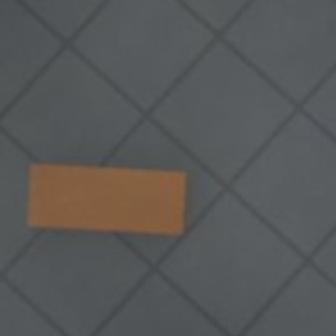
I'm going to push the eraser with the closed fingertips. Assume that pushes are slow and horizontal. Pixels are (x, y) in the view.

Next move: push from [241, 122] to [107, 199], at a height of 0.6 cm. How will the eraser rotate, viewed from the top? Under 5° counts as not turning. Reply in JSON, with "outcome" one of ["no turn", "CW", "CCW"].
{"outcome": "CW"}
